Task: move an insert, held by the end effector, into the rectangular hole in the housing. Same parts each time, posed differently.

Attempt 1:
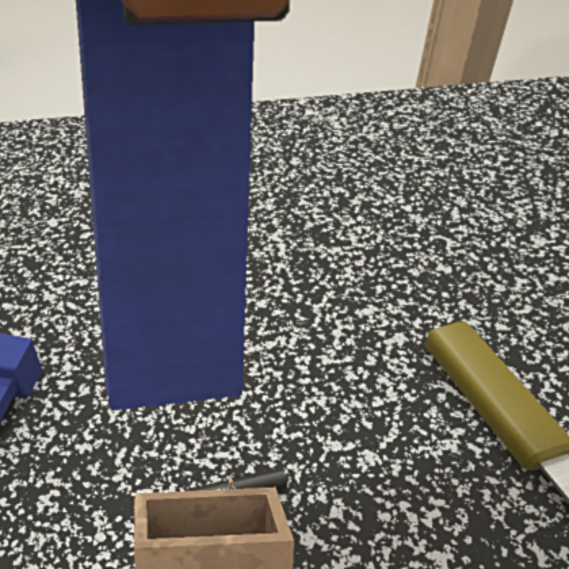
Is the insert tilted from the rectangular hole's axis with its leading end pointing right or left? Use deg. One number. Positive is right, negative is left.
0
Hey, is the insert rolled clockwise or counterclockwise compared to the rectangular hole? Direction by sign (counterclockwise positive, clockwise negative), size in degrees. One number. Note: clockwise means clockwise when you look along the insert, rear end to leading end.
8
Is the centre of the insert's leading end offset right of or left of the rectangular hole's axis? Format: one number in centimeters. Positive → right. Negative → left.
-0.46
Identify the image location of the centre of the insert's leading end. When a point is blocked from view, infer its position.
(171, 386)
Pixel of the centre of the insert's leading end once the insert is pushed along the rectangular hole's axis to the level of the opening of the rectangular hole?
(175, 515)

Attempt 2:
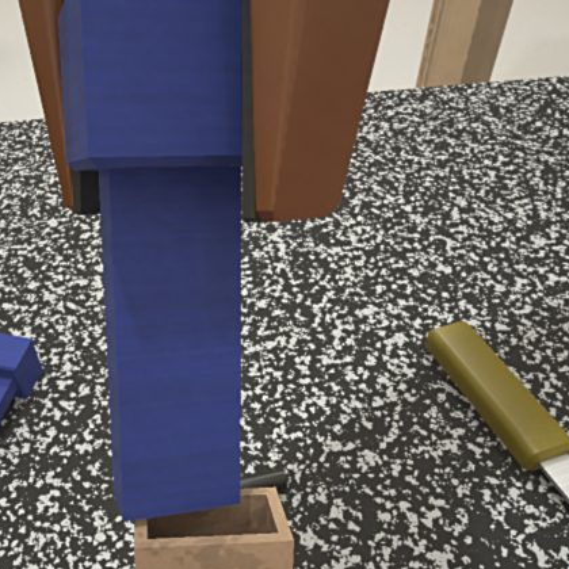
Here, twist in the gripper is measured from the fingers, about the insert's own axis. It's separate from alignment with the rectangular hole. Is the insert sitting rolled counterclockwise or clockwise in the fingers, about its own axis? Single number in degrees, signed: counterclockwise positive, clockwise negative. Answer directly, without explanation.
-28
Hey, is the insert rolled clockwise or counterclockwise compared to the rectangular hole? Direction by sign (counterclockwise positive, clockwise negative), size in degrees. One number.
13
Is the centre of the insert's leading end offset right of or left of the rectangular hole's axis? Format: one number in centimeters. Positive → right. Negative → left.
-0.45
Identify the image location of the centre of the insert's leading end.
(175, 498)
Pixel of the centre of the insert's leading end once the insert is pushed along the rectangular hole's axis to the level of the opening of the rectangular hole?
(175, 503)

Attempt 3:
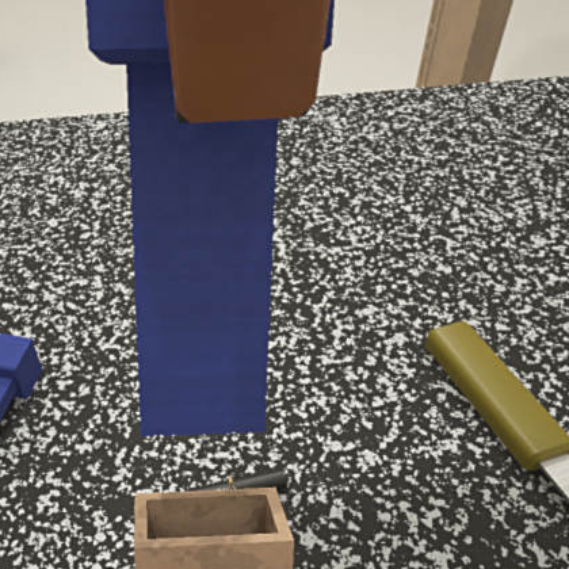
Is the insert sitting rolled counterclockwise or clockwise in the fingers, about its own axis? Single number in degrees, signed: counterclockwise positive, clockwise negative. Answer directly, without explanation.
0
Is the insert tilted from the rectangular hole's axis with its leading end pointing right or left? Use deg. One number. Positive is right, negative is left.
-1
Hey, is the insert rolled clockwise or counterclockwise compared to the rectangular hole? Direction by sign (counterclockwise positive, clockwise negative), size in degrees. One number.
0
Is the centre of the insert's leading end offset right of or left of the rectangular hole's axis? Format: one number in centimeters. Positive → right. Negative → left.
-0.11
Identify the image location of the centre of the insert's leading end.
(200, 418)
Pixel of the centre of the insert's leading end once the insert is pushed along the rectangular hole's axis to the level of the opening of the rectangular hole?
(201, 496)

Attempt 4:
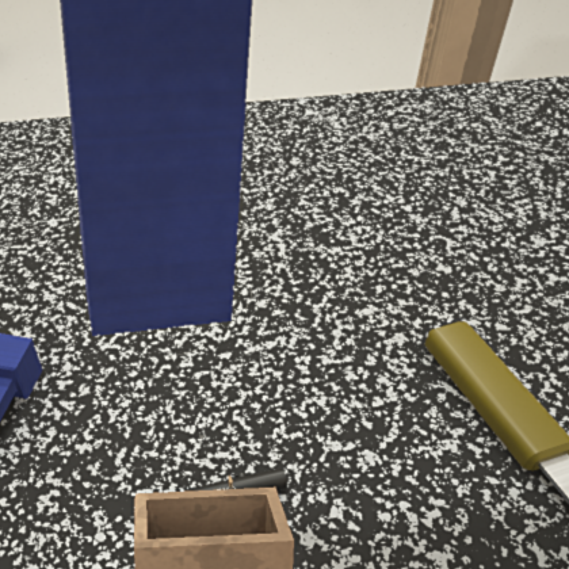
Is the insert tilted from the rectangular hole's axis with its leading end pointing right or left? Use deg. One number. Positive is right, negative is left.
-2
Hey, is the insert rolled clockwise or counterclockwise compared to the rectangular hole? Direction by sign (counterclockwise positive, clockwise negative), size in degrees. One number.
8
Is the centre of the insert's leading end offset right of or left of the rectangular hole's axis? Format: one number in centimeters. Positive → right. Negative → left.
-0.60
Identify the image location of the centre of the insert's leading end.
(157, 309)
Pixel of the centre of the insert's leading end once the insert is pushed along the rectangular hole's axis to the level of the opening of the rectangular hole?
(164, 519)

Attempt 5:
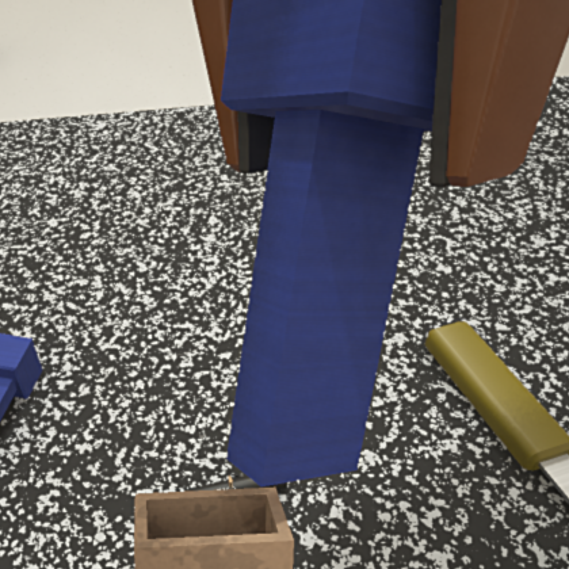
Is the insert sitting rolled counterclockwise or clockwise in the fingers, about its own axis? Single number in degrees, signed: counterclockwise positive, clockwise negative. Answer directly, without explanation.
-12
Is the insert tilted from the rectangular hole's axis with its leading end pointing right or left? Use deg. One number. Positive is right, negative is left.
-7
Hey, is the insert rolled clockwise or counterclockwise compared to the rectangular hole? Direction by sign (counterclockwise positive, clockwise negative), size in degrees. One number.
26
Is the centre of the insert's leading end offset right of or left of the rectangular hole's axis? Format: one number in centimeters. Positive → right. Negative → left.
1.09
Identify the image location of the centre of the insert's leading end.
(292, 464)
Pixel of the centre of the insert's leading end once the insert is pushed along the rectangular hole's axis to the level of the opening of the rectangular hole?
(290, 503)

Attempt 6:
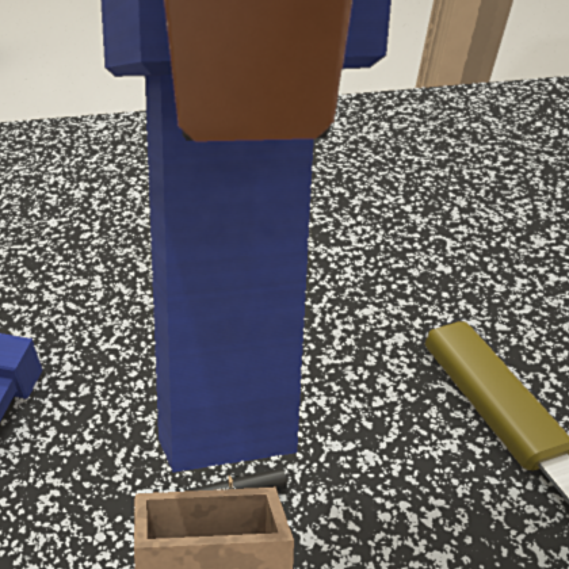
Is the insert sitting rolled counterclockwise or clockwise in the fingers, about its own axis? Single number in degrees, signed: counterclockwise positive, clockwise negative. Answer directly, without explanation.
20
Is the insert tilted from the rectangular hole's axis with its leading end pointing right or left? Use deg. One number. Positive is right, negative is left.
0
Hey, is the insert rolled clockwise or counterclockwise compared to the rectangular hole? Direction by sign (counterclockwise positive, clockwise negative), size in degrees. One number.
11
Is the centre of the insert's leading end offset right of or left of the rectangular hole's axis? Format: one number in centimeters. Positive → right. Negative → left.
0.22
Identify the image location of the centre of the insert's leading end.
(226, 445)
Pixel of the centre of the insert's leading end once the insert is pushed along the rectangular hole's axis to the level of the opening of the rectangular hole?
(226, 516)

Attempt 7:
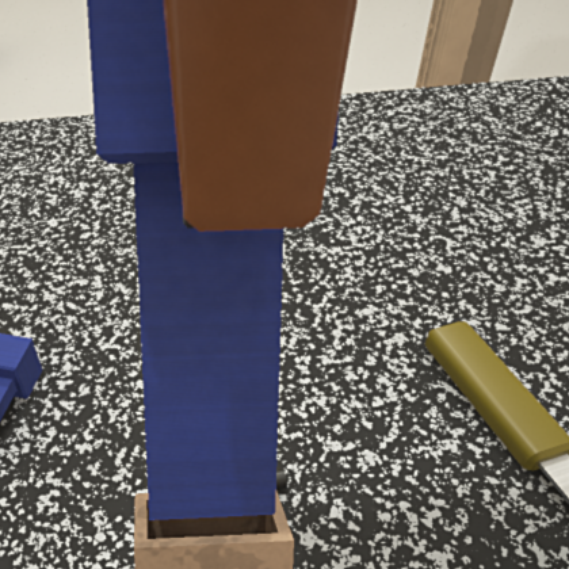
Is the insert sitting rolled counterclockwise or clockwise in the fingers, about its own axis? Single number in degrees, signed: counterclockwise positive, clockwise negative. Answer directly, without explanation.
0
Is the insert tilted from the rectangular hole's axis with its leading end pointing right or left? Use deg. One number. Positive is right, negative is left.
0
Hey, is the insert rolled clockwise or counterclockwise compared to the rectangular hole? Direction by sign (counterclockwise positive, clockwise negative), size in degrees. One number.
0
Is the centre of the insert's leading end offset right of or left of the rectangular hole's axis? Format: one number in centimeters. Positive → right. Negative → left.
0.00
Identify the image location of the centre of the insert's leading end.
(209, 499)
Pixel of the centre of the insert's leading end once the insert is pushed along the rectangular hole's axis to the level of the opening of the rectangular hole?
(209, 515)

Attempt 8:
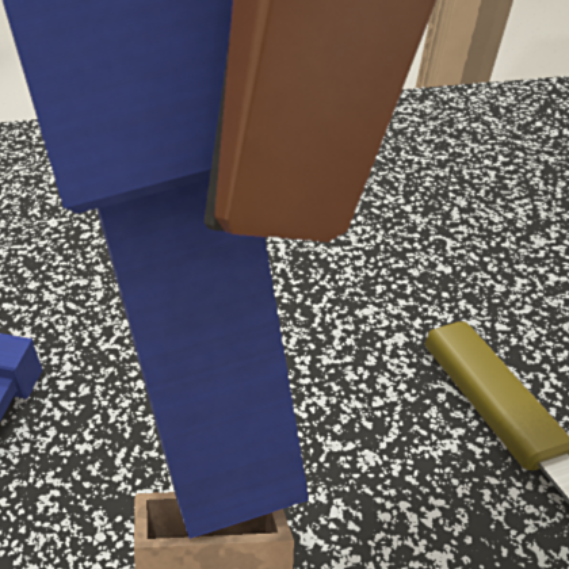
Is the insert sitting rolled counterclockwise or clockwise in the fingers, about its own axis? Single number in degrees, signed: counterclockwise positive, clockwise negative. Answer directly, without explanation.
-11
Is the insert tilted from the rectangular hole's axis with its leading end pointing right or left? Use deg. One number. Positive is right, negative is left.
11
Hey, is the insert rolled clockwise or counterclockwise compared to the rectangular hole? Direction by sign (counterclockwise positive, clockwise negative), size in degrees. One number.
9
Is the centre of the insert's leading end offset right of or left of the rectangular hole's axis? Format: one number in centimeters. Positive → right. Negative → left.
0.41
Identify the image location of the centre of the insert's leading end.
(240, 500)
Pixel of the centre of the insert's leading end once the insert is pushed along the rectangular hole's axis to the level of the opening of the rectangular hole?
(240, 516)
